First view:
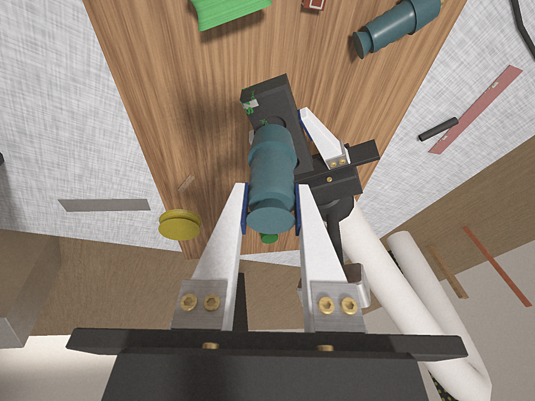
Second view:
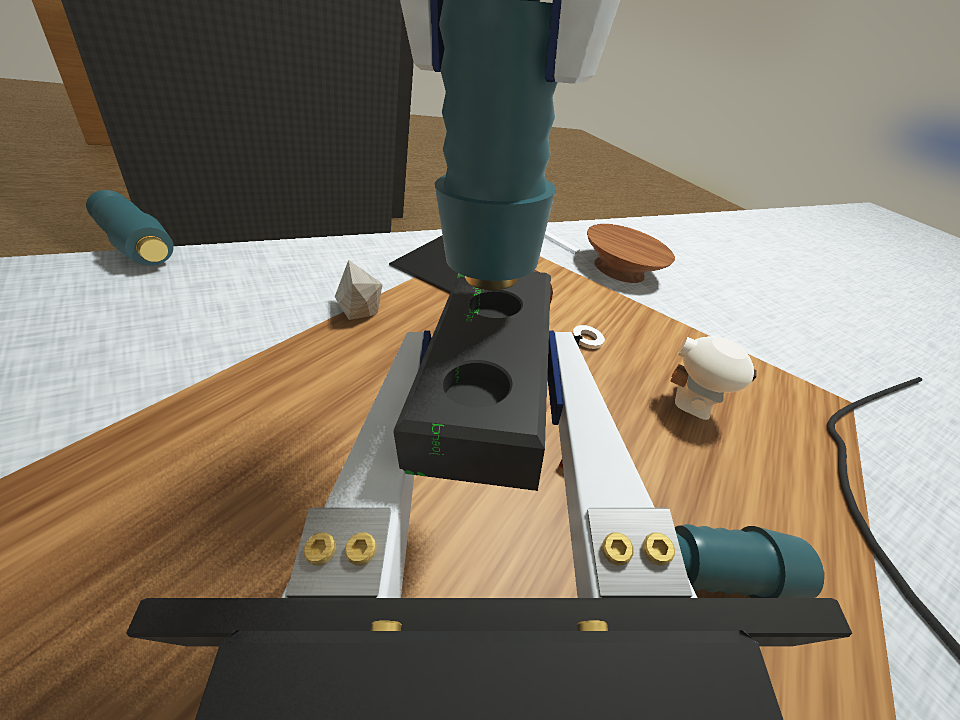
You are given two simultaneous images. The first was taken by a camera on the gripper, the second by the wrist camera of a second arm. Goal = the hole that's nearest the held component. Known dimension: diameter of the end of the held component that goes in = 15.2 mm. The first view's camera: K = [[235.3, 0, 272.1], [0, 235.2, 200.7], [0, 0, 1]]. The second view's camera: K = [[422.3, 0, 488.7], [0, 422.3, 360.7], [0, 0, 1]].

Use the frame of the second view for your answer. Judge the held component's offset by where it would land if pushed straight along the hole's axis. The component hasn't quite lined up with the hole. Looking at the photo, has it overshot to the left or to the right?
It has overshot to the left.
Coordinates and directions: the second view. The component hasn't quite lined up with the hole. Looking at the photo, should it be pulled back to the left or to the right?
It should be pulled back to the right.
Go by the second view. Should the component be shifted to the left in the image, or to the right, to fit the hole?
It should be shifted to the right.
